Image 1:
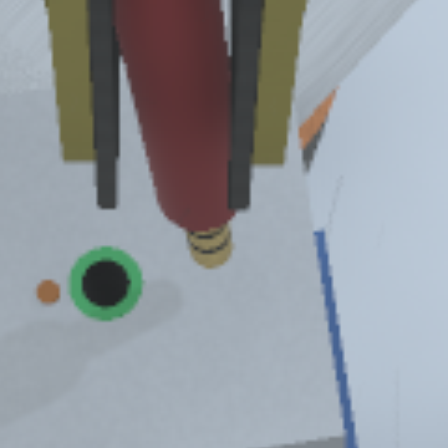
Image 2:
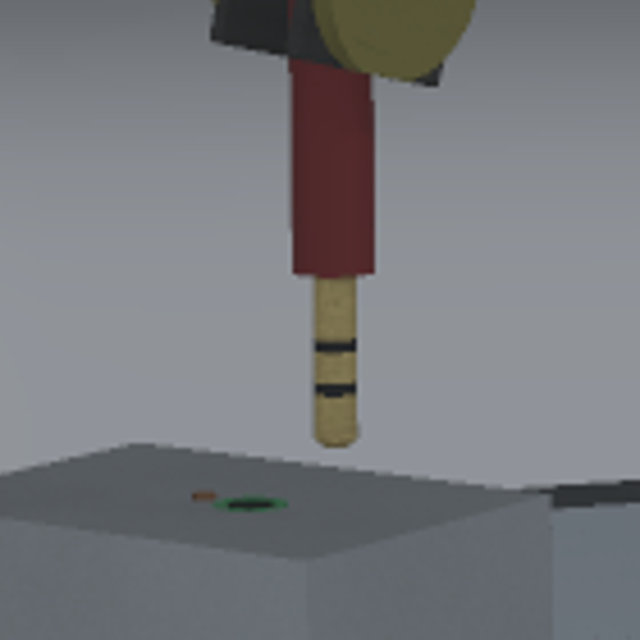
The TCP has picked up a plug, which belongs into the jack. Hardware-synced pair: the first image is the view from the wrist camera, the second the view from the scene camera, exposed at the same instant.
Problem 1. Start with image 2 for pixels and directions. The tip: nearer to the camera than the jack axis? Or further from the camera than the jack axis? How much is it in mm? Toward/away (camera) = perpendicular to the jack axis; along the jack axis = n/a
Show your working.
Image 2: tip at [336, 444], jack at [250, 504]
Image 1: tip at [211, 249], jack at [105, 283]
Let g be the gap along the axis, d the offset away from image 2's camera, and s the offset to the right in image 2
s ≈ 7.0 mm
In image 2 it looks 4.7 mm out along the axis: 0.98 g + 0.19 d = 4.7
In image 1 it looks -0.2 mm out along the axis: 0.32 g + 0.84 d + 0.43 s = -0.2
Solving: g = 6.0 mm, d = -6.1 mm
Answer: 6.1 mm nearer

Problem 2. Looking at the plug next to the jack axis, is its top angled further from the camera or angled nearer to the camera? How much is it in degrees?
0°
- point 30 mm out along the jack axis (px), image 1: [59, 151]
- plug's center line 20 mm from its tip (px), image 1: [194, 158]
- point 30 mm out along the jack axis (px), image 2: [244, 138]
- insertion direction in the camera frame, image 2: [0.02, 0.99, 0.15]
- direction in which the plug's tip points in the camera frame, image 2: [0.02, 0.99, 0.15]
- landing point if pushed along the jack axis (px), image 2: [337, 517]
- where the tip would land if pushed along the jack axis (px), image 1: [215, 272]
